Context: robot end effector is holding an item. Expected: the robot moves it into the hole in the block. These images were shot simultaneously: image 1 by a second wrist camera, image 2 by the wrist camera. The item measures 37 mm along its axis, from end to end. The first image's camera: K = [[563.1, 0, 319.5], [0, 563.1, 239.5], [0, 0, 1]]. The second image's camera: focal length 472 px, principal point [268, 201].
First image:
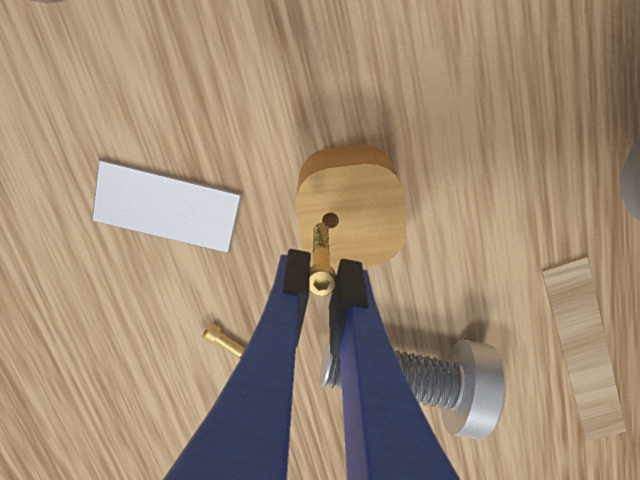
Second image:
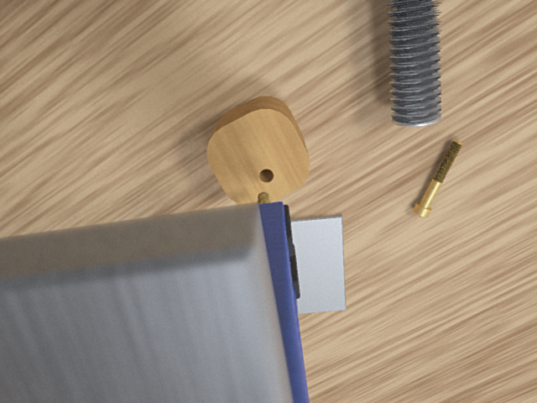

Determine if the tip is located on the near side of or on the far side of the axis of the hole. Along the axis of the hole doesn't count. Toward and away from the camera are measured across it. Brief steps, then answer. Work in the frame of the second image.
The second image: tip at [263, 197], hole at [266, 175]
The first image: tip at [321, 229], hole at [330, 220]
Let g be the gap along the axis, d the offset away from the second image's camera, and s the offset to the right in the second image
s ≈ -0.9 mm
In the second image it looks 8.2 mm out along the axis: 0.34 g + 0.94 d + 0.01 s = 8.2
In the first image it looks 2.7 mm out along the axis: 0.36 g - 0.39 d + 0.85 s = 2.7
Solving: g = 13.7 mm, d = 3.8 mm
So: Far side
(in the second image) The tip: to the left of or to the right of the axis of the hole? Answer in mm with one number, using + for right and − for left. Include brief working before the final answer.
Tip at [263, 197], hole at [266, 175]
Gap along the axis ≈ 13.6 mm
Pushed straight in, it lands at [264, 184]
Its miss has a component of 2.2 px left
Scale that way ≈ 2.47 px/mm
Offset = 2.2 / 2.47 = 0.9 mm
So: -0.9
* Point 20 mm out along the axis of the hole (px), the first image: [331, 243]
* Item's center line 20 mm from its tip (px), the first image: [321, 255]
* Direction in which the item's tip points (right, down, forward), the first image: [0.00, -0.39, 0.92]
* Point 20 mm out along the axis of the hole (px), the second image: [266, 194]
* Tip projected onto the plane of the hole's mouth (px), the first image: [321, 214]
